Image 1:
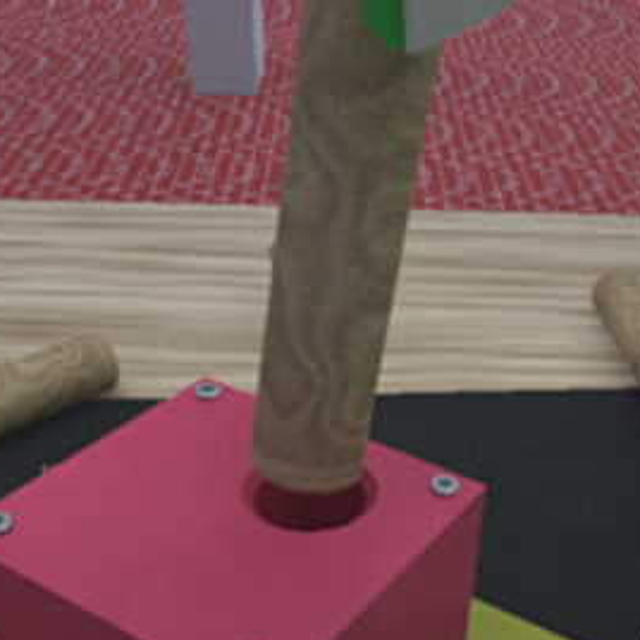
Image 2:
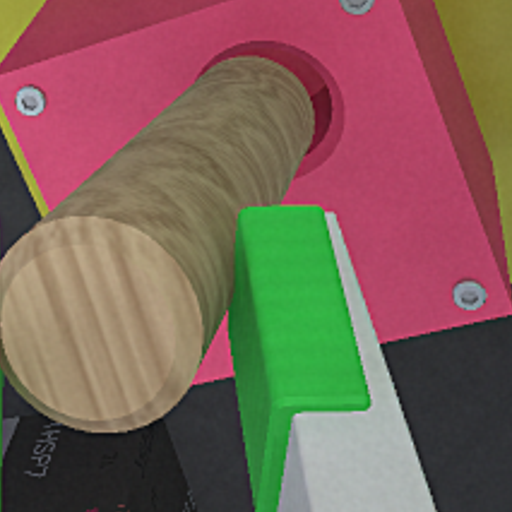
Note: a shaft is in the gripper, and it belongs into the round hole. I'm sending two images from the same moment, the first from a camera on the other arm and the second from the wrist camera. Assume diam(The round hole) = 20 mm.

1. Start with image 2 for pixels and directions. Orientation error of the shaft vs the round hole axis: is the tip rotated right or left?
right
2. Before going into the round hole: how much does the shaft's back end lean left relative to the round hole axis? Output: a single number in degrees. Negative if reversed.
5
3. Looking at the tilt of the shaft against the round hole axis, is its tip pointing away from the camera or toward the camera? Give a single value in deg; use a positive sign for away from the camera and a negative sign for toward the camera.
12
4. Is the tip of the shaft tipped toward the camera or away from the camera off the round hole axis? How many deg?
12° away
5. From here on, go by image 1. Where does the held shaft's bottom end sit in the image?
[303, 473]
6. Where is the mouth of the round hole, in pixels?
[309, 489]
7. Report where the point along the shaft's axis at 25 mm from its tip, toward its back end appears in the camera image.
[325, 335]
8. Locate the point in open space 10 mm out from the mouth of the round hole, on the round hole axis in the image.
[308, 441]
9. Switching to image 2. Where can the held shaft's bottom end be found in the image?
[251, 116]
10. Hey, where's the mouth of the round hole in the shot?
[266, 112]
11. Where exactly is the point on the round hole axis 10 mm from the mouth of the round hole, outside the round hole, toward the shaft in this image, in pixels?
[260, 140]
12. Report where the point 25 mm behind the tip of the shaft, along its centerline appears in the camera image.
[224, 152]
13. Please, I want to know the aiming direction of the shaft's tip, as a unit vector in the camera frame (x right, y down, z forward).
[0.29, -0.12, 0.95]
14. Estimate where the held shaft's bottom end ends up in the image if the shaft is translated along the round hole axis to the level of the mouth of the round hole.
[252, 111]
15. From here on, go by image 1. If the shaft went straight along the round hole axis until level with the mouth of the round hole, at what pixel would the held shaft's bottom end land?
[304, 483]
